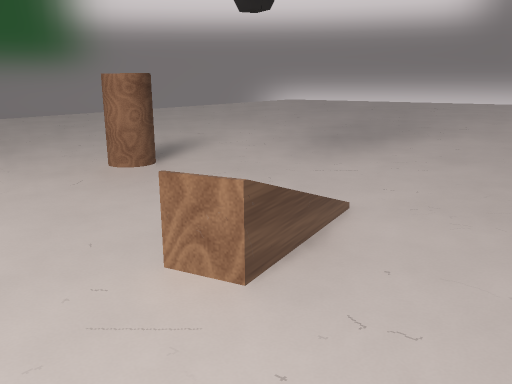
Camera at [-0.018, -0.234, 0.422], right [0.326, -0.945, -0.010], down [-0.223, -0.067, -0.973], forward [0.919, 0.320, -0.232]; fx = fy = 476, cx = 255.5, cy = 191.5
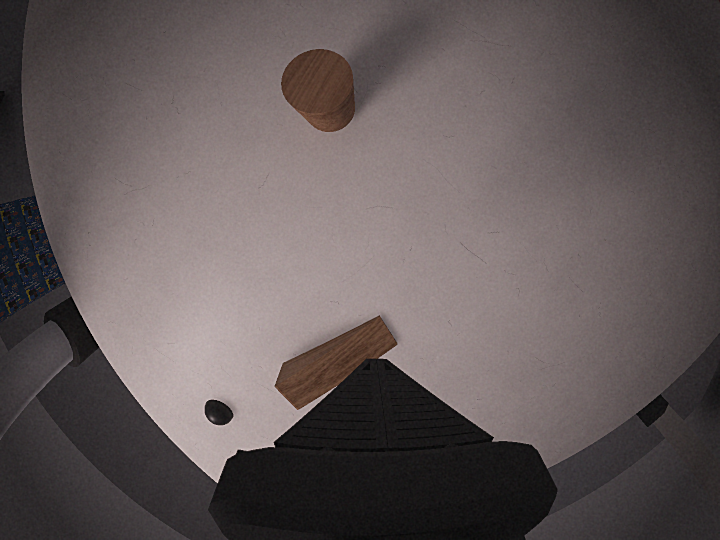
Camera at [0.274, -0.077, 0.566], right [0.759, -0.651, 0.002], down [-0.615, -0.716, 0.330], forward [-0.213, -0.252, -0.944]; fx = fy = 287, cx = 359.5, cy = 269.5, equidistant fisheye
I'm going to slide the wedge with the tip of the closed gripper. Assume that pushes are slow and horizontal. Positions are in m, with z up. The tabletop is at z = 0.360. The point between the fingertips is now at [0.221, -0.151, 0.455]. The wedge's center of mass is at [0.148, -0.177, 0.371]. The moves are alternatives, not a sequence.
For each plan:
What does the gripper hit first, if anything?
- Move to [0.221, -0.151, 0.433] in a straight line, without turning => Nothing
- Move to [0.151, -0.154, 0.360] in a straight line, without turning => The wedge
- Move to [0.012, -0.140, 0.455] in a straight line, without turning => Nothing
